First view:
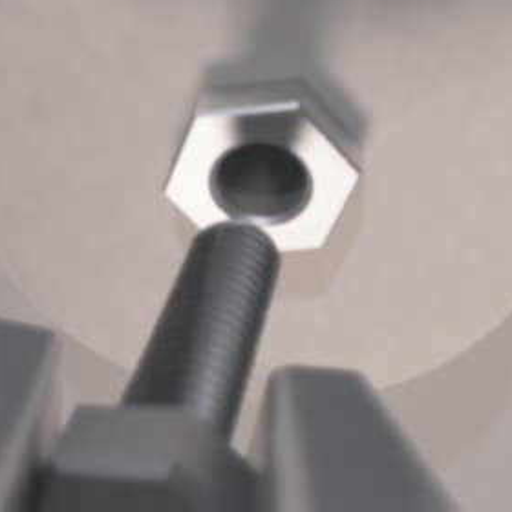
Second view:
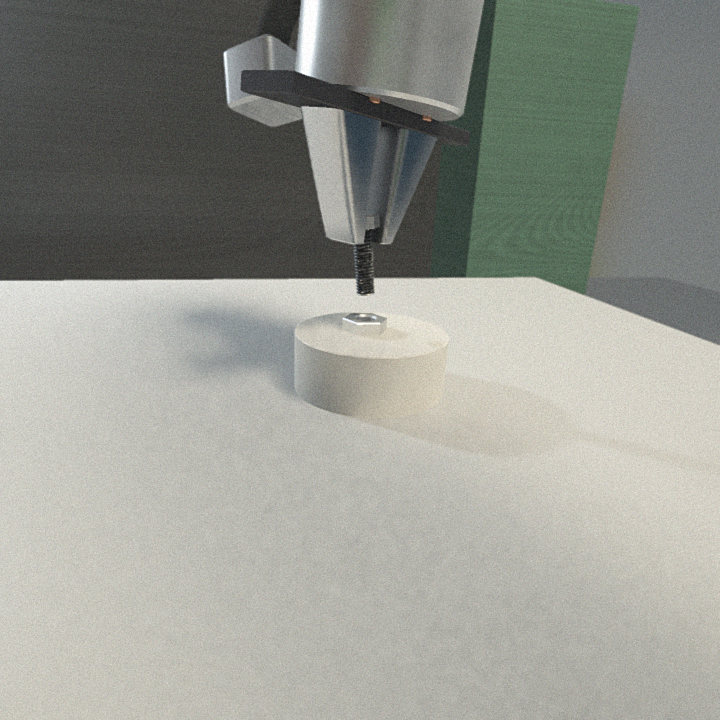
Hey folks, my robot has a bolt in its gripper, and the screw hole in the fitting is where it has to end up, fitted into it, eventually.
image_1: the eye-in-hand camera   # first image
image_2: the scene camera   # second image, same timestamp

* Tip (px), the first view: (236, 255)
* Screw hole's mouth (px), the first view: (260, 185)
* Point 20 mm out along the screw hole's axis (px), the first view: (233, 328)
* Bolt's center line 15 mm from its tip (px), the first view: (196, 366)
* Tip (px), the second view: (365, 293)
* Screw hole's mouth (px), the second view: (365, 317)
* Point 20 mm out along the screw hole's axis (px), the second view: (367, 270)
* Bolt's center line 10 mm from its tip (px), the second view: (364, 269)
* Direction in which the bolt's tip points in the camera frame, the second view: [0.06, 0.93, 0.36]
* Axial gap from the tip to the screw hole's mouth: 10.5 mm
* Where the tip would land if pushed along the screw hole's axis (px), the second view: (364, 318)
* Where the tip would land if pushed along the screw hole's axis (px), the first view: (249, 187)
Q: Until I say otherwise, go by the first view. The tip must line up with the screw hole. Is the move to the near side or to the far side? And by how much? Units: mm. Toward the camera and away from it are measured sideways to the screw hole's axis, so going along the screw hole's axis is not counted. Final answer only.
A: 0.4 mm to the near side
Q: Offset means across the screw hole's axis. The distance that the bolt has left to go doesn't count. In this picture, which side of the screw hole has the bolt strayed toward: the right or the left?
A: It has strayed toward the left.
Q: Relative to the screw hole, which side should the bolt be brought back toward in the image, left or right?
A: Right
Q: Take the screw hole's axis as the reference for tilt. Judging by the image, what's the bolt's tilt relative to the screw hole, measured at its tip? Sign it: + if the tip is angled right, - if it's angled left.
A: 4°
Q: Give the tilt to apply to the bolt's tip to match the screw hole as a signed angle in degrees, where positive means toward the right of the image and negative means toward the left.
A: -4°
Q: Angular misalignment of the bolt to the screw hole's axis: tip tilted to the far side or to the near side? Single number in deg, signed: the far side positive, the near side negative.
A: +4
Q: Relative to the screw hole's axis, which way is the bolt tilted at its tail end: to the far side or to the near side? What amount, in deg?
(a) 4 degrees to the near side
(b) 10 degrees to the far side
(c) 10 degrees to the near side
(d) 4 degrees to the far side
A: a
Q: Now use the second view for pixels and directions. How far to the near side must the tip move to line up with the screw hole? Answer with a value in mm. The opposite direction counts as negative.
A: -1.0
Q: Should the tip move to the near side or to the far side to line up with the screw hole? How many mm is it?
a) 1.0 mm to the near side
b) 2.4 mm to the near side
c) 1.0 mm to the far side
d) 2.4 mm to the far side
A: c
